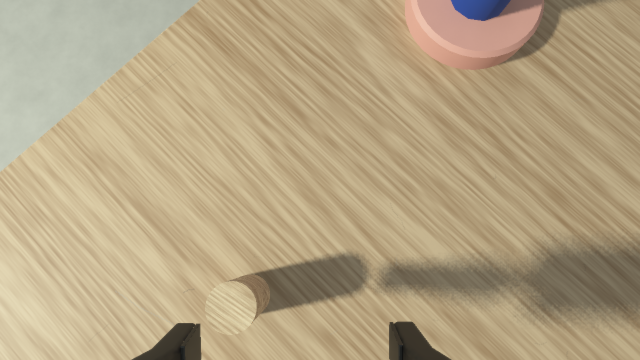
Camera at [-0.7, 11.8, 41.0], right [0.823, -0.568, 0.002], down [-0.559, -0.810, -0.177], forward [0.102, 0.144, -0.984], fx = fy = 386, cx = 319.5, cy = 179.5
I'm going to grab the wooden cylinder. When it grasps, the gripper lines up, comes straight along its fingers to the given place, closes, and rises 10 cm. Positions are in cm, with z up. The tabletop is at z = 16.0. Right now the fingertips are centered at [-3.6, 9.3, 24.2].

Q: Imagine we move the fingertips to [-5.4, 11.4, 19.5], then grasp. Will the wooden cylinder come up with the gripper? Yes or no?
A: Yes

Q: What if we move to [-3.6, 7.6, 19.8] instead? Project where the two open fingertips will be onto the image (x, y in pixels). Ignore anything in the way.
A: [244, 349] and [393, 348]

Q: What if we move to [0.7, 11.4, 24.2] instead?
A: [260, 238] and [439, 237]

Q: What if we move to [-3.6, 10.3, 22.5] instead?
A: [200, 312] and [368, 311]

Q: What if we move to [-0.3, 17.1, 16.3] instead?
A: [219, 177] and [337, 176]

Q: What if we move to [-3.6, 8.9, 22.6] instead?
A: [216, 339] and [387, 338]

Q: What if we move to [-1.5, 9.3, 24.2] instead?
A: [244, 310] and [429, 309]
